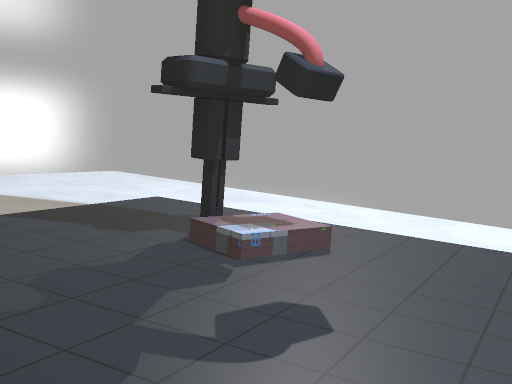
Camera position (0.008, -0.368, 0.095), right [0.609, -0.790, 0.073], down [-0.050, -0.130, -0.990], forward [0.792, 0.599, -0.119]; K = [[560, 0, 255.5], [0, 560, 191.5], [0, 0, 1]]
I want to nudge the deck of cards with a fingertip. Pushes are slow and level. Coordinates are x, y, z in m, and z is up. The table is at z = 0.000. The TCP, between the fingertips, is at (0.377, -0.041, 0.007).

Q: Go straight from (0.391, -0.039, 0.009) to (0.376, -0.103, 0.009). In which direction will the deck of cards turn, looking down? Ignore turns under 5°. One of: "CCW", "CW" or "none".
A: CW
